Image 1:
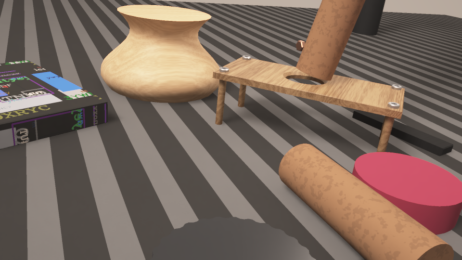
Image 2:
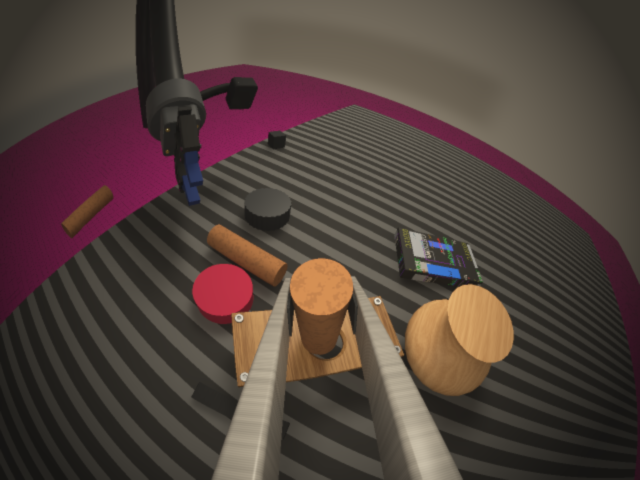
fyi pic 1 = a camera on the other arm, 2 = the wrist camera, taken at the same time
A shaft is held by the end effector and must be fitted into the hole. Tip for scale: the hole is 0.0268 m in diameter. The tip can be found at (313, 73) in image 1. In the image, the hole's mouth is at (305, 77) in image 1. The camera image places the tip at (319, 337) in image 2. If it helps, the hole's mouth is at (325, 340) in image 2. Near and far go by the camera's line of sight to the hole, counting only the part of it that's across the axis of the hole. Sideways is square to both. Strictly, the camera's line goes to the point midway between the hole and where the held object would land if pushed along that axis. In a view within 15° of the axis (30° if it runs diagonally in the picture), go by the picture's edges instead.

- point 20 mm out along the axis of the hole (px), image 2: (331, 329)
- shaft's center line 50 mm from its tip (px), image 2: (320, 314)

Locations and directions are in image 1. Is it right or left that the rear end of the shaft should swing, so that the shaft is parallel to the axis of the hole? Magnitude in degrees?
left, 12°
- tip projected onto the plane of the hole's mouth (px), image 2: (318, 339)
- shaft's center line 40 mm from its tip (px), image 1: (337, 15)
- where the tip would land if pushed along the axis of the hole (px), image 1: (312, 79)
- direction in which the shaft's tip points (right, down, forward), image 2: [0.01, 0.61, 0.80]

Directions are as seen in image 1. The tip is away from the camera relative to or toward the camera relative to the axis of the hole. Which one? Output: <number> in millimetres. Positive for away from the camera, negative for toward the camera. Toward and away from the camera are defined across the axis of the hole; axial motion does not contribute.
-2.6

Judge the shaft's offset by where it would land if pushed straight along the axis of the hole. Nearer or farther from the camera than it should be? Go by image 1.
nearer
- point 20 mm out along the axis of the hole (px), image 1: (310, 49)
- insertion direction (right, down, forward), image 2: [-0.15, 0.71, 0.69]
